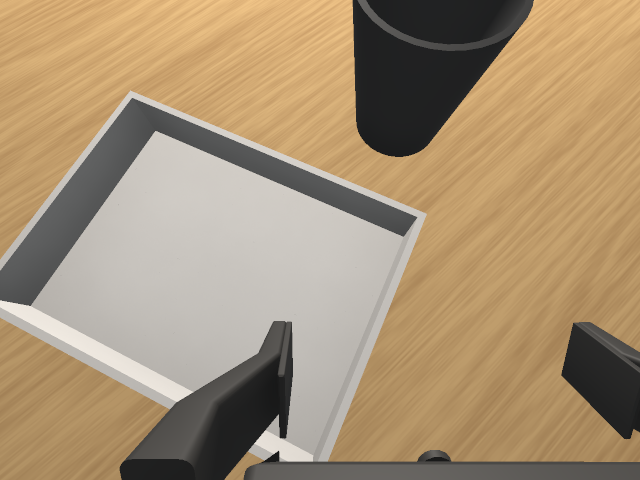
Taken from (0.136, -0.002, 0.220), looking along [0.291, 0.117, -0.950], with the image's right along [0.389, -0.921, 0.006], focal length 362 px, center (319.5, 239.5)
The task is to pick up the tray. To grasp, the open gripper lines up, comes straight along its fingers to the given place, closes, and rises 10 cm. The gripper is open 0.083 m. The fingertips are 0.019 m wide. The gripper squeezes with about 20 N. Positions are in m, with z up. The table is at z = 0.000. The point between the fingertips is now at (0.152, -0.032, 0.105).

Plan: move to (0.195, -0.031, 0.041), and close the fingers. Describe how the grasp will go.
It slips out of the fingers as they lift.

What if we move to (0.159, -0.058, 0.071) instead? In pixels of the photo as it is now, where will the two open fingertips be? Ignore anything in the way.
(365, 361) and (578, 361)

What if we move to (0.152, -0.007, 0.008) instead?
(264, 335) and (411, 336)

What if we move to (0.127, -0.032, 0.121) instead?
(245, 447) and (588, 447)

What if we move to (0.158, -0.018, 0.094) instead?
(265, 318) and (507, 318)
